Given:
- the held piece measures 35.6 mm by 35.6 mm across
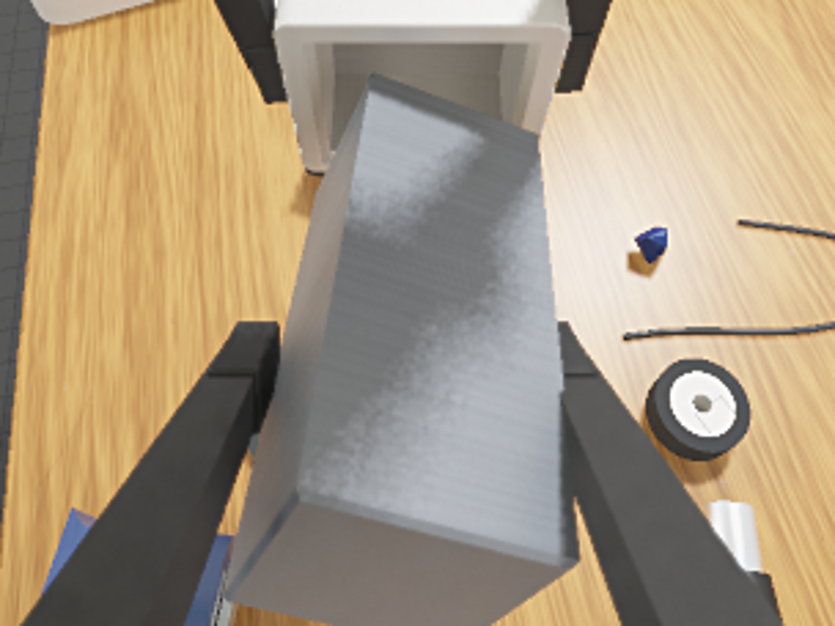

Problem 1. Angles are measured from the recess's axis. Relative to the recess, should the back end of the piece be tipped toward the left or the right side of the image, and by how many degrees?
Toward the right side, 4 degrees

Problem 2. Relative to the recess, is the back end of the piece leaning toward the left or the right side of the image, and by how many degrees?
Toward the left side, 4 degrees

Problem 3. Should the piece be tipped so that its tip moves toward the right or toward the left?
Its tip should move toward the left.

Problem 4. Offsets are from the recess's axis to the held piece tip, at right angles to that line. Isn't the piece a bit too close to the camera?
No

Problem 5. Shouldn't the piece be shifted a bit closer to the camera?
Yes

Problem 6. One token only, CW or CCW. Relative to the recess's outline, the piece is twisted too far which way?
CW

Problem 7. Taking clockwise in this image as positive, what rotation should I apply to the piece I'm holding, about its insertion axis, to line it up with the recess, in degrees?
-21°

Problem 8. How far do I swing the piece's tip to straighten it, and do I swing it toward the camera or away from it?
19°, toward the camera

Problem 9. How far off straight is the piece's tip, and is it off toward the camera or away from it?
19°, away from the camera

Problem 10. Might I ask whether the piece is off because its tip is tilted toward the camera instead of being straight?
No

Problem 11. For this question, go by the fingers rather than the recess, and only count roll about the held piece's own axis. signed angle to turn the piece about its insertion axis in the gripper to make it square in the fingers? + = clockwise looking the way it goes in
-22°

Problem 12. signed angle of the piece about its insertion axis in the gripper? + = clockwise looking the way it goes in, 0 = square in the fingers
+22°
